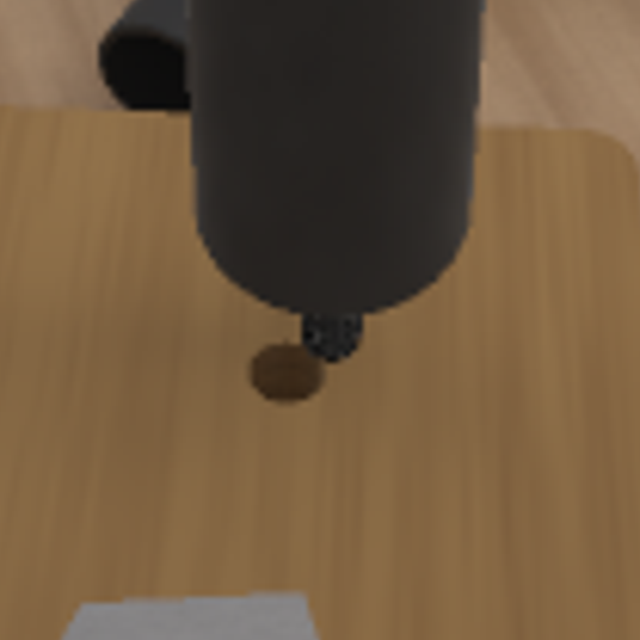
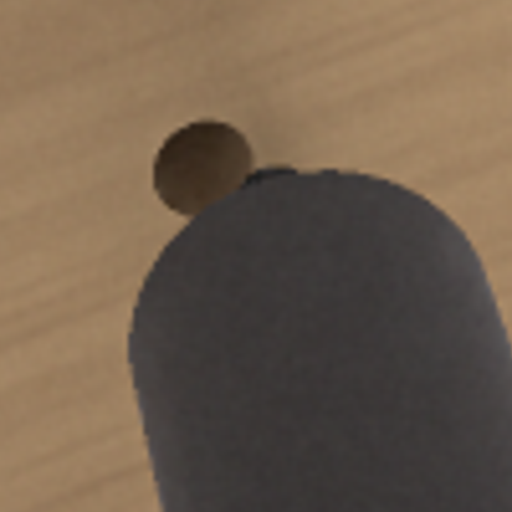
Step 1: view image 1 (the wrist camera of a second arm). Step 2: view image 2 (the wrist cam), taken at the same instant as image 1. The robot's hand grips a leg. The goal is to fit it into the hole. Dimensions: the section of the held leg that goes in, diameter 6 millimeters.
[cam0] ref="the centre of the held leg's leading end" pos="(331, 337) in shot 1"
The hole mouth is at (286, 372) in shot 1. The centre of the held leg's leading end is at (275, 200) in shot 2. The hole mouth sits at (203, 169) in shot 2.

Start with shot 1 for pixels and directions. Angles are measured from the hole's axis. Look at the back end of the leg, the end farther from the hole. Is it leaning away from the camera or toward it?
Toward it

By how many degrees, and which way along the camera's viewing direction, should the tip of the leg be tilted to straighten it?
10° toward the camera

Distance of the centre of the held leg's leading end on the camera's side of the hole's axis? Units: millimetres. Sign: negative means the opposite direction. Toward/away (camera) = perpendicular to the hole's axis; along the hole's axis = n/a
-4.1

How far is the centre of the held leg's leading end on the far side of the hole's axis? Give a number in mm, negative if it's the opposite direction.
4.1

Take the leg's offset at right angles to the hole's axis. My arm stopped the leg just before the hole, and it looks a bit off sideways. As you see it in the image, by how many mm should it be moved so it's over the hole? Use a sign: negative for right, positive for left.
+4.2 mm

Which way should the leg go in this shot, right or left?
It should go left.

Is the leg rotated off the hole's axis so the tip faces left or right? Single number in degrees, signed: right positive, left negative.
1

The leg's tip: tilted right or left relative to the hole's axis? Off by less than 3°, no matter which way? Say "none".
none
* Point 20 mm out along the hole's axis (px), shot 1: (289, 228)
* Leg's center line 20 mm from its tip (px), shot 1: (332, 221)
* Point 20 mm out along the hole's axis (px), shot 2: (281, 270)
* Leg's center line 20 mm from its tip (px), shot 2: (308, 317)
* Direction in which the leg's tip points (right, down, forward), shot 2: [-0.25, -0.33, 0.91]
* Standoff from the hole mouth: 0.6 mm
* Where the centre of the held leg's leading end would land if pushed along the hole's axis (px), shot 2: (272, 197)
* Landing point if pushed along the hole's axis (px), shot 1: (331, 341)

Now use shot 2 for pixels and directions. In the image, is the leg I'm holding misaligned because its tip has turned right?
Yes

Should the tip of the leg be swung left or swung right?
It should be swung left.
